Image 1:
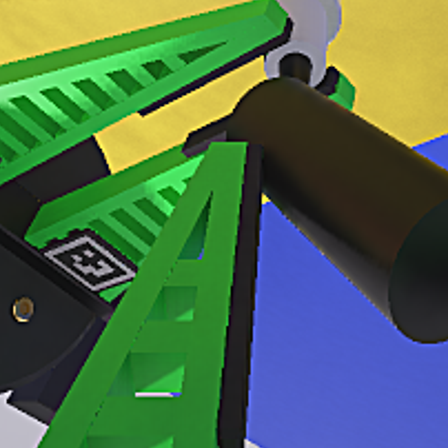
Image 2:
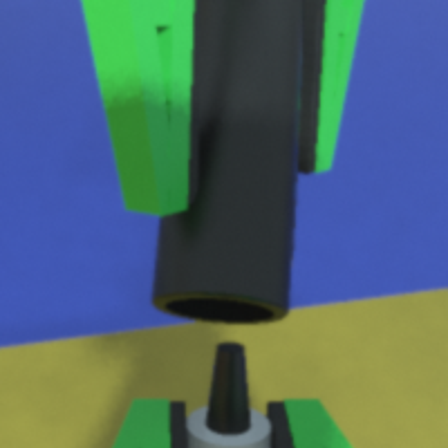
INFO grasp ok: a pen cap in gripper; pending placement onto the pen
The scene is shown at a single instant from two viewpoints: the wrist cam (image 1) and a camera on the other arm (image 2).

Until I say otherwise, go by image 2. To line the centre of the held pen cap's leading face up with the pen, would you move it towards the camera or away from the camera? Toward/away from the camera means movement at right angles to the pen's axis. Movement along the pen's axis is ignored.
Away

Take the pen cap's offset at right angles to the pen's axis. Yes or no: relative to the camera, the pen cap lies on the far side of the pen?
No

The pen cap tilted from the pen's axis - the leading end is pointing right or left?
Left

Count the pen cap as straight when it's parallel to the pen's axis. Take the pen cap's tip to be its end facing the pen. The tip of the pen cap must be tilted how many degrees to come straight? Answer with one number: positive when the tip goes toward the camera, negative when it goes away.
-32°

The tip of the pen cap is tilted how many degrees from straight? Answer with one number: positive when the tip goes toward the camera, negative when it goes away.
+32°

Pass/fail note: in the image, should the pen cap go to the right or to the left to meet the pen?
To the right

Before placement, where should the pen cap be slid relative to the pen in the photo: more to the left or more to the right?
It should be slid more to the right.
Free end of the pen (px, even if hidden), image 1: (294, 104)
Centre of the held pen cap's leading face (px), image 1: (274, 127)
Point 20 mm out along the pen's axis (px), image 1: (292, 203)
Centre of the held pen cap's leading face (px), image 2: (219, 311)
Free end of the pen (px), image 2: (230, 347)
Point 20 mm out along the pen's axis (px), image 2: (236, 175)
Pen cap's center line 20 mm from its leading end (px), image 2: (231, 145)
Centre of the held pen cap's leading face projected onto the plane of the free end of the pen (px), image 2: (218, 354)
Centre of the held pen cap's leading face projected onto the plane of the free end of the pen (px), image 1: (276, 105)

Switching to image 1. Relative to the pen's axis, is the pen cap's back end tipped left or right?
Right

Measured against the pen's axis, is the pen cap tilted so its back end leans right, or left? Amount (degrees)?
28° right

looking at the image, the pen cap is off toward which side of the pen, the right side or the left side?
the left side

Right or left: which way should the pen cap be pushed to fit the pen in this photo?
It should be pushed to the right.
